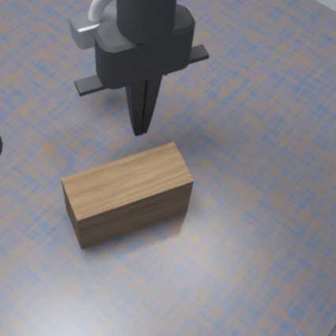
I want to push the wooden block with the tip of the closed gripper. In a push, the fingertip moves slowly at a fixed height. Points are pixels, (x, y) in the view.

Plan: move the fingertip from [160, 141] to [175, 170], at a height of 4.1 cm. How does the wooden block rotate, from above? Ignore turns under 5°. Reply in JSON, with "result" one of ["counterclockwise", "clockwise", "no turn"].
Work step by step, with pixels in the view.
In the view, it goes mostly down.
The center of mass is at [127, 196].
The push's line passes right of the center of mass.
Pushing down, right of the center of mass, turns it clockwise.
Answer: {"result": "clockwise"}
